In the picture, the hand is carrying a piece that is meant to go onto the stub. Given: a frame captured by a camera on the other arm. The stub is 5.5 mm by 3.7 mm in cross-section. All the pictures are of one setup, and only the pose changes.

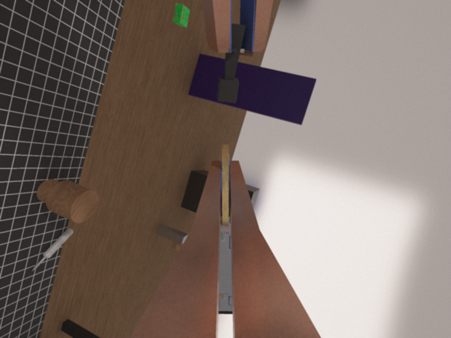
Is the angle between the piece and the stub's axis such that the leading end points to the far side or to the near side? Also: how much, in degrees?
near side, 2°
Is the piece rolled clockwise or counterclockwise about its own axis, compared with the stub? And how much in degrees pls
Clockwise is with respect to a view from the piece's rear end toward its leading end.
counterclockwise, 4°
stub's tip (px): [225, 146]
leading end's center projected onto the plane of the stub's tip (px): [226, 150]
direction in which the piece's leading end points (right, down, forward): [-0.13, 0.88, 0.45]

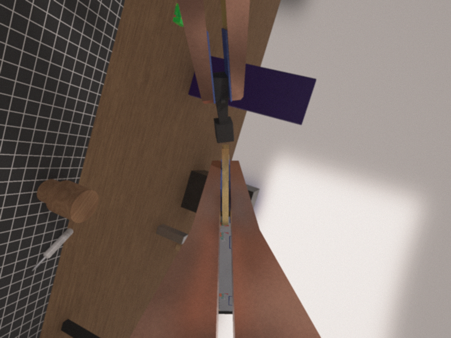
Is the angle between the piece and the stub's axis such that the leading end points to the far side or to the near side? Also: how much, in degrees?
far side, 2°
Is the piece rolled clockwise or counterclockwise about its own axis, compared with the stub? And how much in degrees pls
counterclockwise, 8°
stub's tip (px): [225, 146]
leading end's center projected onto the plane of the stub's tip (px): [224, 149]
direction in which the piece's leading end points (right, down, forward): [0.08, 0.85, 0.52]

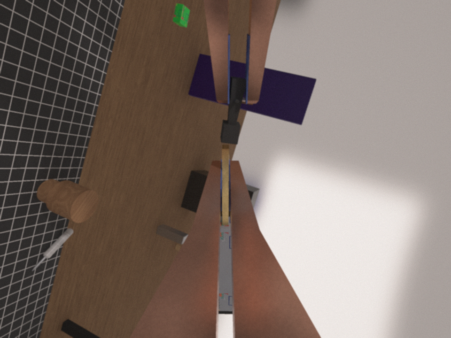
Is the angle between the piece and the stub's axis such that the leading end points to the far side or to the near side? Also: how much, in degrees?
near side, 7°
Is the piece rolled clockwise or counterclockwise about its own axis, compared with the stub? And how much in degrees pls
counterclockwise, 4°
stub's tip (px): [225, 146]
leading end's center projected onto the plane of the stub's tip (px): [228, 147]
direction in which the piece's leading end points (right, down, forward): [-0.15, 0.91, 0.38]

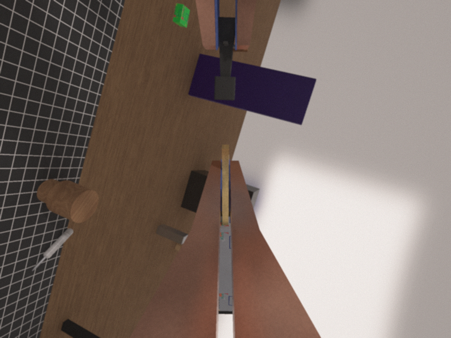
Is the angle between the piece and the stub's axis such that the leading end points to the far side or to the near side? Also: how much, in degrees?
near side, 13°
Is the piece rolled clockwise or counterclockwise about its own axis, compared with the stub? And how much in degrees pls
clockwise, 2°
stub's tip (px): [225, 146]
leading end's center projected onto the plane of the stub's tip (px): [224, 155]
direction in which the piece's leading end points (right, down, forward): [-0.04, 0.96, 0.29]

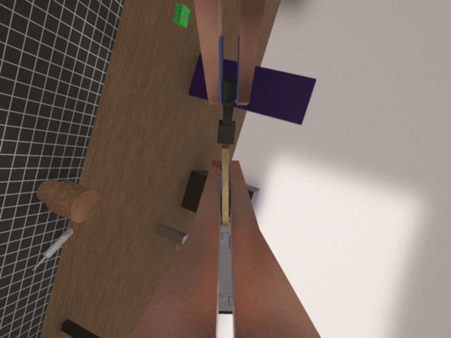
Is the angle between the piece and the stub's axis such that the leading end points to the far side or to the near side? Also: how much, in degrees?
0°
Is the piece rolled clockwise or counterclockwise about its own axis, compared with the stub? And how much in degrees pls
counterclockwise, 1°
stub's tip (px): [225, 146]
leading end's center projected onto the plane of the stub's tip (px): [225, 145]
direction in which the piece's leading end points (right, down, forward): [-0.07, 0.87, 0.49]

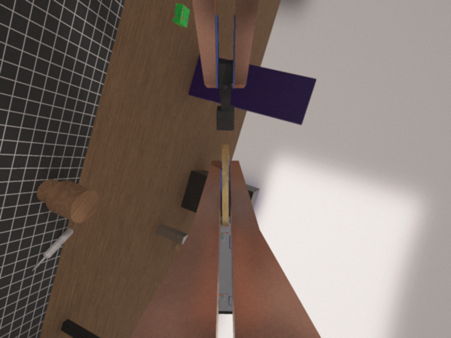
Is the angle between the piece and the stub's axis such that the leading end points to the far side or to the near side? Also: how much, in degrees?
0°
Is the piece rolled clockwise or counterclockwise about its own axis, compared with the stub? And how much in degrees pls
0°
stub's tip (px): [225, 146]
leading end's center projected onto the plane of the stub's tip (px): [225, 146]
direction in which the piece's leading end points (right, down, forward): [0.00, 0.87, 0.49]

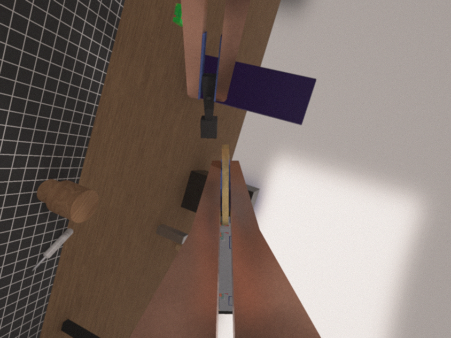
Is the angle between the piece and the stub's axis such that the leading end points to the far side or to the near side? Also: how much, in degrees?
near side, 3°
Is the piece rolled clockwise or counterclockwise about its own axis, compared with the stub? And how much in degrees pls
counterclockwise, 2°
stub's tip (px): [225, 146]
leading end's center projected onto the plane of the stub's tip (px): [209, 141]
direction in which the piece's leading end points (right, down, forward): [-0.03, 0.89, 0.45]

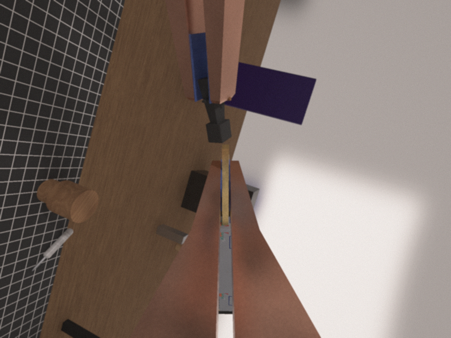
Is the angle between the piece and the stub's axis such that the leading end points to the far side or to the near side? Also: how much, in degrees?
near side, 5°
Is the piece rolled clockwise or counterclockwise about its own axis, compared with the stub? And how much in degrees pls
clockwise, 27°
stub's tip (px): [225, 146]
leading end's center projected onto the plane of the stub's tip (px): [220, 147]
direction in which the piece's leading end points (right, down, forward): [0.13, 0.90, 0.41]
